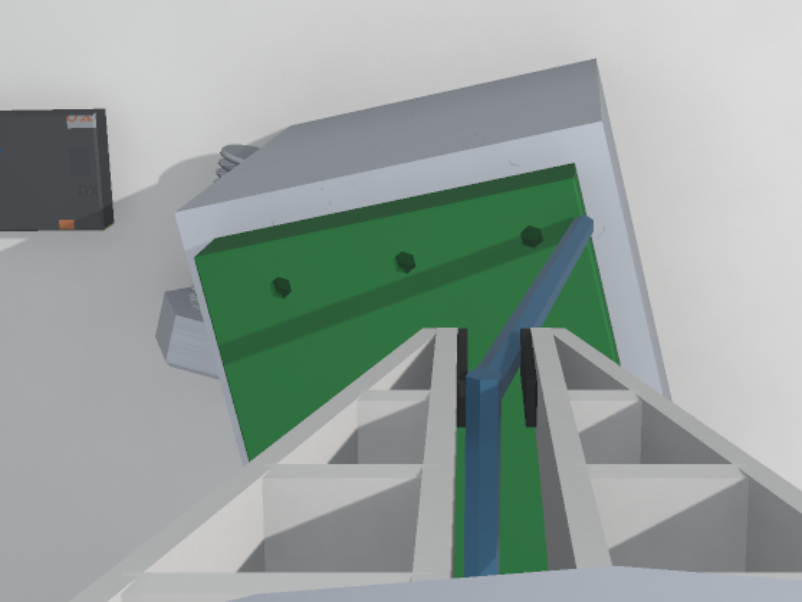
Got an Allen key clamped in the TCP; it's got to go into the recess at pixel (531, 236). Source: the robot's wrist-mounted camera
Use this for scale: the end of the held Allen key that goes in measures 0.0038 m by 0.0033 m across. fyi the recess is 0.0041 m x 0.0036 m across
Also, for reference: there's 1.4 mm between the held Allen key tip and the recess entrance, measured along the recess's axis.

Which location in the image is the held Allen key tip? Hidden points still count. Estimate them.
(584, 224)
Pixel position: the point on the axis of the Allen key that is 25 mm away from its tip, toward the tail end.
(563, 259)
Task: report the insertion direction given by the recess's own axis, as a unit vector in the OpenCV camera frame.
[0.09, -0.15, 0.98]
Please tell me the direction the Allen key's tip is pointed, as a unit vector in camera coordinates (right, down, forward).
[0.21, -0.10, 0.97]
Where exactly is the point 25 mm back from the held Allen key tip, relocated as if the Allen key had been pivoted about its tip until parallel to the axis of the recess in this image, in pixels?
(584, 268)
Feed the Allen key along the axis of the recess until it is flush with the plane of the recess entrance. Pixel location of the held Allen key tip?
(584, 222)
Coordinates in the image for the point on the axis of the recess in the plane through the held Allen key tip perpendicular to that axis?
(531, 239)
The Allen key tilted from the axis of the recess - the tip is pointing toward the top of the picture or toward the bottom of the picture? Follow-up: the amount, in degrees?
3 degrees down
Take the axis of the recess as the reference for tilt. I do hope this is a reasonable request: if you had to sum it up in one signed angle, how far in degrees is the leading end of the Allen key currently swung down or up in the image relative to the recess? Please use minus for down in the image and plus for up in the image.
-3°
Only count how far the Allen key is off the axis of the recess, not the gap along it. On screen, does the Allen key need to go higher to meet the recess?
No
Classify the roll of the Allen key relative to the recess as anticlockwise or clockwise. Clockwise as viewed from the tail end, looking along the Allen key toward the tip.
Clockwise
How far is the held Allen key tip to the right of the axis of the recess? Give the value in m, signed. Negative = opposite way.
+0.009
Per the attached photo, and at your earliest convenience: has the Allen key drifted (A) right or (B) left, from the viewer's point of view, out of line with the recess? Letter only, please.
A
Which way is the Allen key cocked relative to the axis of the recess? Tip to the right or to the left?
Right
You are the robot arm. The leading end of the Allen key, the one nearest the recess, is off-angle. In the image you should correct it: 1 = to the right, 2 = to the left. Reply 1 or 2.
2
